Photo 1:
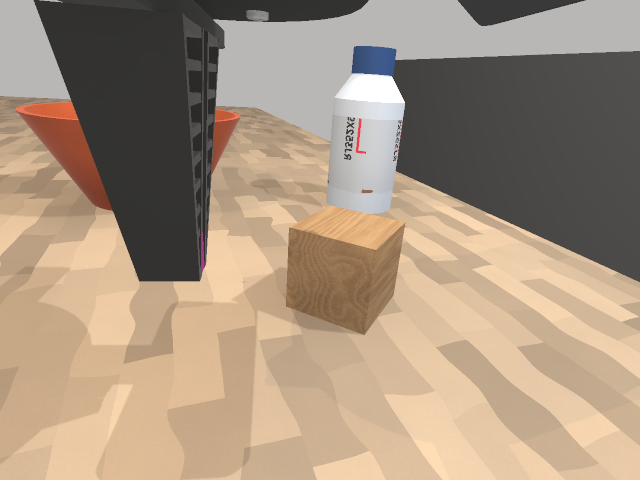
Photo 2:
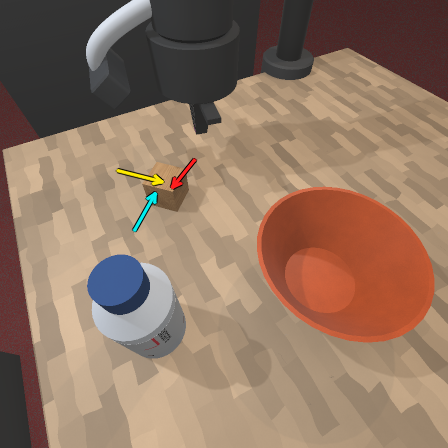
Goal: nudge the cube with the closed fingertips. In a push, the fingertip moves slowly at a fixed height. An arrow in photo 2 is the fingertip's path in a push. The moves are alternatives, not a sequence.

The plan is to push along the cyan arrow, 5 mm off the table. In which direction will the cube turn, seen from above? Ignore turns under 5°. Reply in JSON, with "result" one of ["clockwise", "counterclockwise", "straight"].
{"result": "clockwise"}

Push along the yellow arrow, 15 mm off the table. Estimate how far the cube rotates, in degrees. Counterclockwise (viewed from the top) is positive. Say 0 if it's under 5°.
-11
